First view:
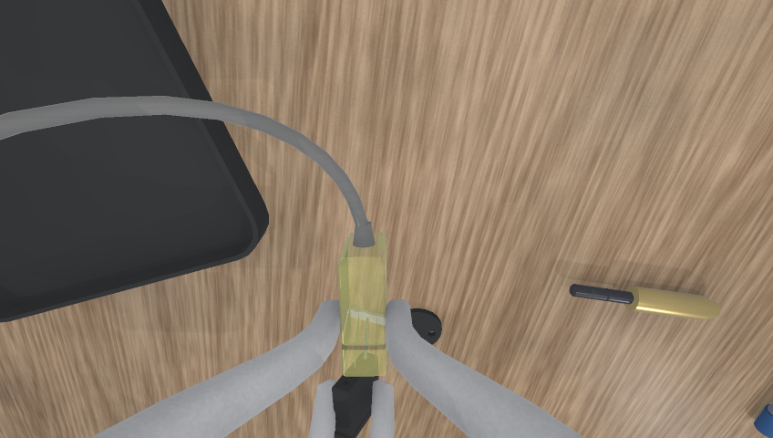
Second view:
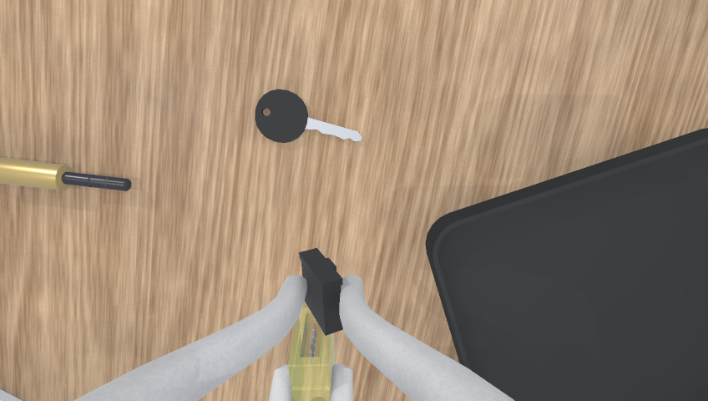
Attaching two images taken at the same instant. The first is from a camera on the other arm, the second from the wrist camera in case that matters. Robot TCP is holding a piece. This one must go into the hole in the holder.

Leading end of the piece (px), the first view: (355,370)
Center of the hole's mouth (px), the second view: (312,333)
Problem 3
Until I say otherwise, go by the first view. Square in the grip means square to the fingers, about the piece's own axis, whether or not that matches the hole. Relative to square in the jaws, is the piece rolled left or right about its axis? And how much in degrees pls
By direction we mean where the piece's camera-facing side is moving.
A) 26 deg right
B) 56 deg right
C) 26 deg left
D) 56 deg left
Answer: C
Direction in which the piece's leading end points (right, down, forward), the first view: [-0.03, -0.95, -0.31]
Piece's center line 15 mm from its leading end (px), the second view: (319,273)
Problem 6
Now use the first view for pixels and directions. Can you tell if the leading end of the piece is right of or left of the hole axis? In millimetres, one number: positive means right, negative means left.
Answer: -3
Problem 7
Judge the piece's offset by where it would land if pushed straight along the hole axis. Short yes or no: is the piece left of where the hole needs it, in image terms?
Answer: Yes
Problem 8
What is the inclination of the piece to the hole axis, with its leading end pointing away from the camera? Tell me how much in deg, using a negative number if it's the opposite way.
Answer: -4
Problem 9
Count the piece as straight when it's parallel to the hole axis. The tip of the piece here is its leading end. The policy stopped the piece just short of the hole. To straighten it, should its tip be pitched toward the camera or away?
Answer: Its tip should be pitched away from the camera.
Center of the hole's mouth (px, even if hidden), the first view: (367,350)
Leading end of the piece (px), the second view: (322,315)
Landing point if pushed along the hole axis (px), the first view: (355,350)
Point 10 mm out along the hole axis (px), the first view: (367,380)
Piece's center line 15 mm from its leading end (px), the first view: (358,410)
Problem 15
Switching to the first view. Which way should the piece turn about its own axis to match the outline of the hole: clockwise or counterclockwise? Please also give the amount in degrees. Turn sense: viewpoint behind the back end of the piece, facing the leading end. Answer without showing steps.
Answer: Clockwise, 26 deg
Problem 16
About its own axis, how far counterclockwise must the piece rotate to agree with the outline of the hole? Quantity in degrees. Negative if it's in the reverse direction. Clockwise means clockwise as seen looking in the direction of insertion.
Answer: -26
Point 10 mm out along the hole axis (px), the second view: (310,308)
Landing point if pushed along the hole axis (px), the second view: (323,332)
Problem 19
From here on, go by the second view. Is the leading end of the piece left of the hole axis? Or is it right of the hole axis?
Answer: Right
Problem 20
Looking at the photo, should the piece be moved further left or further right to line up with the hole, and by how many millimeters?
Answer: Further left, 4 mm
